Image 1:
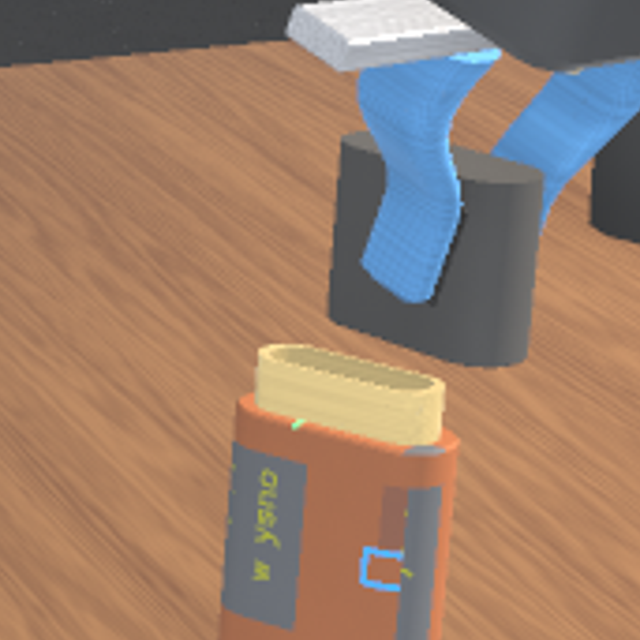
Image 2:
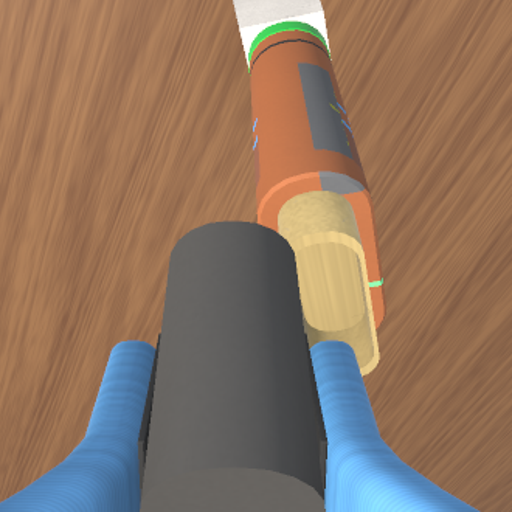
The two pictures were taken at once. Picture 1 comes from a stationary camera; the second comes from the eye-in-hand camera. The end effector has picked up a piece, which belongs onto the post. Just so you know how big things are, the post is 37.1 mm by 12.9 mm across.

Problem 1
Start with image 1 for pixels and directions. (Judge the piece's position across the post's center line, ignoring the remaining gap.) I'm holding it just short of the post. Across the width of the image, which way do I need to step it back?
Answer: To the left.
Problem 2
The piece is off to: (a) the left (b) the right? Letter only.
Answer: b
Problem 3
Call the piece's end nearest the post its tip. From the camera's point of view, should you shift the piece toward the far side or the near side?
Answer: The near side
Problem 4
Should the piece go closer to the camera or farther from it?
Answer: Closer
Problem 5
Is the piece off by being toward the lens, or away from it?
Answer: Away from the lens, 10.9 mm.
